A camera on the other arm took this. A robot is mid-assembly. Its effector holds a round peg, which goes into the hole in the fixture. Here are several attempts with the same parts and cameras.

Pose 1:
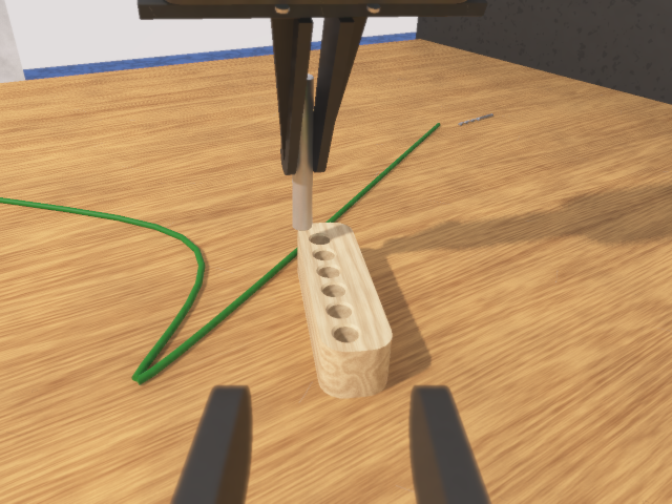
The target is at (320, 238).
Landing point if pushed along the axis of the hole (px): (302, 243)
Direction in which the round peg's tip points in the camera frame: [-0.03, 0.85, 0.53]

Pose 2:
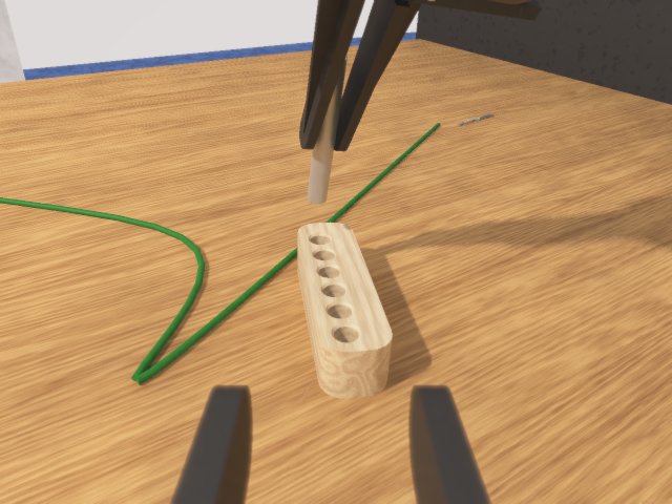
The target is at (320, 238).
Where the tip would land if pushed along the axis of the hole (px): (316, 237)
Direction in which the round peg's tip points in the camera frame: [-0.12, 0.73, 0.67]

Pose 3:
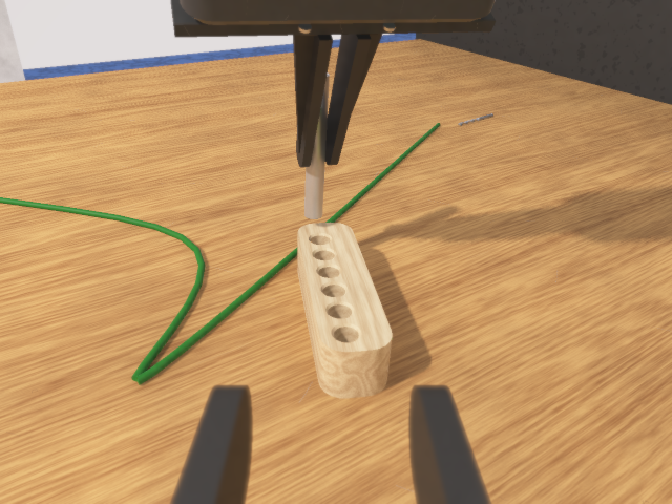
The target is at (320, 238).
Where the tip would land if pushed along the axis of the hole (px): (313, 226)
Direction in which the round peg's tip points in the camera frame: [-0.05, 0.87, 0.49]

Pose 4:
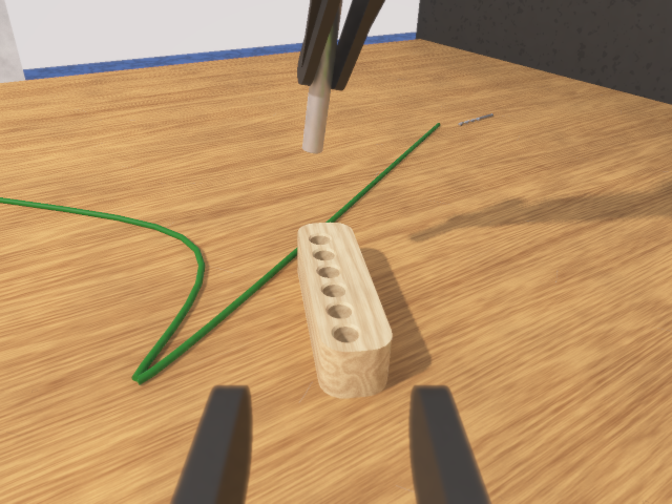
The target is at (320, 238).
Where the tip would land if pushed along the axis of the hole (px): (311, 239)
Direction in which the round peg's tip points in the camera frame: [-0.13, 0.86, 0.50]

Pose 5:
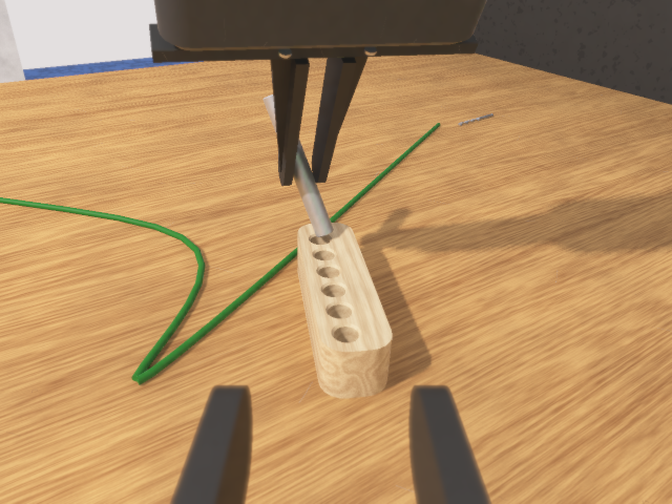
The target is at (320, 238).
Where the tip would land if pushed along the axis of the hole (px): (325, 237)
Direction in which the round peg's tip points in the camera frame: [0.35, 0.89, 0.28]
